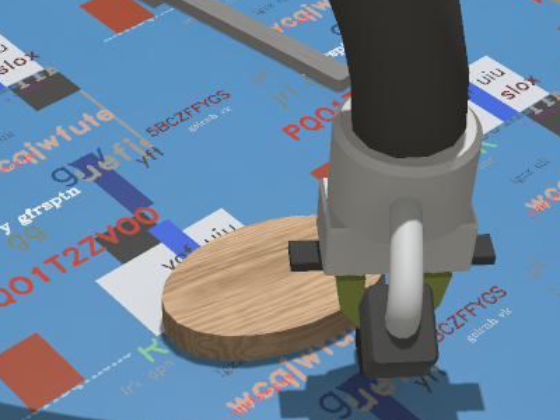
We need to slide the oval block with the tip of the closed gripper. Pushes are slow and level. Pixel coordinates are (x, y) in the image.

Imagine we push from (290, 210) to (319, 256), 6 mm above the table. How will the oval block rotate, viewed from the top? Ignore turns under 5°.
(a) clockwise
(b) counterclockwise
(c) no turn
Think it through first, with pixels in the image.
In the image, it goes mostly down.
The center of mass is at (276, 285).
The push's line passes right of the center of mass.
Pushing down, right of the center of mass, turns it clockwise.
Answer: a
